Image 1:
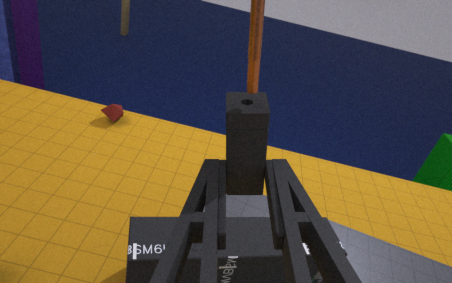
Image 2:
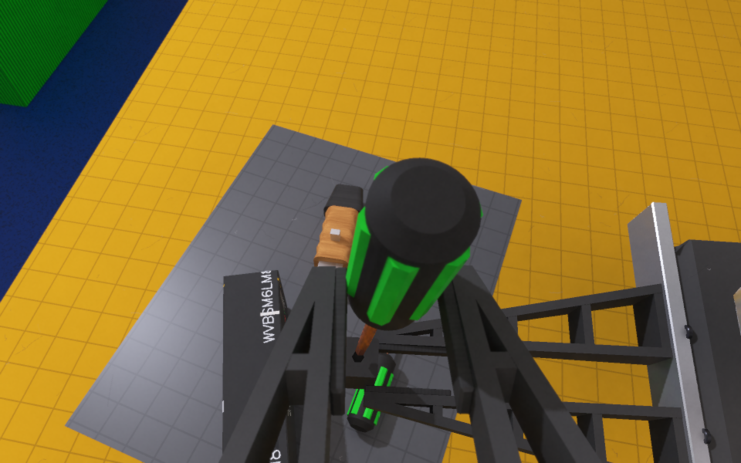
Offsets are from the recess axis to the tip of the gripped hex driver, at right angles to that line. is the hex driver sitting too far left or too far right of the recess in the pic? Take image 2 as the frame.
too far right
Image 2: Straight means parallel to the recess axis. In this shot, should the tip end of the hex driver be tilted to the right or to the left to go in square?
It should be tilted to the right.
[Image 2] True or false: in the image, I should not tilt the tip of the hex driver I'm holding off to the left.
True
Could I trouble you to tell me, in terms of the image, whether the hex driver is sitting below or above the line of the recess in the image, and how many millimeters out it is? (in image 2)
Above, 1.2 mm
